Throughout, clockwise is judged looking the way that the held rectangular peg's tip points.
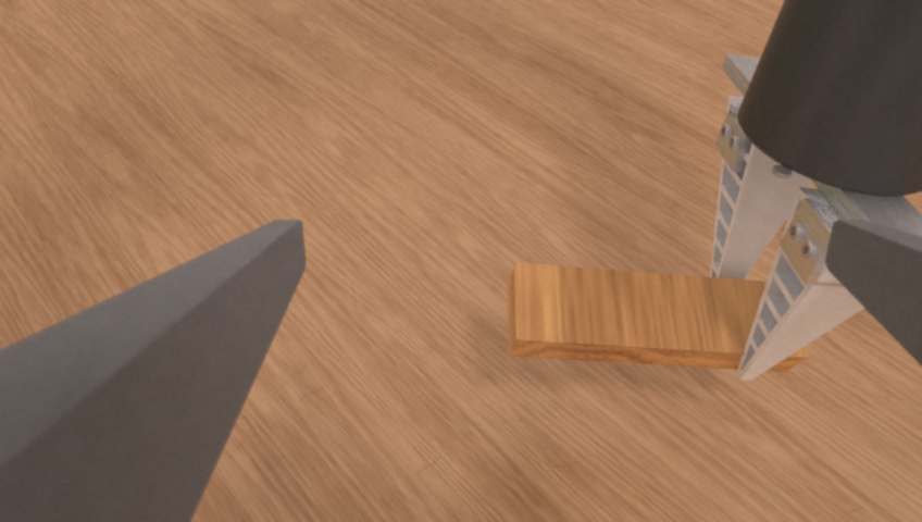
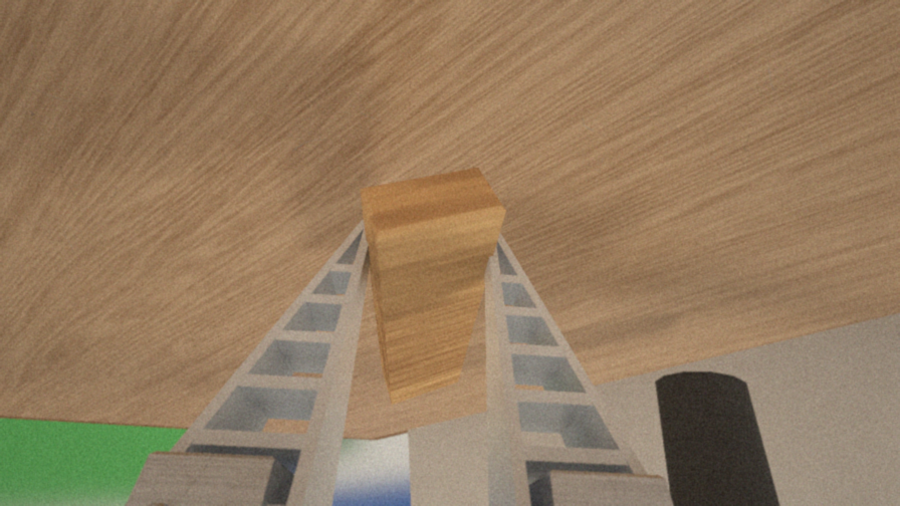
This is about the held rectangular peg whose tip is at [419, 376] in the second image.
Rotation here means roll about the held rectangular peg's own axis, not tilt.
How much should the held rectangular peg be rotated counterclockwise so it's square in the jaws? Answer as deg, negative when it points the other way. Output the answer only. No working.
-22
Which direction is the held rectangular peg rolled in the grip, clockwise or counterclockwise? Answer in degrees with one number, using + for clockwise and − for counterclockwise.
-22
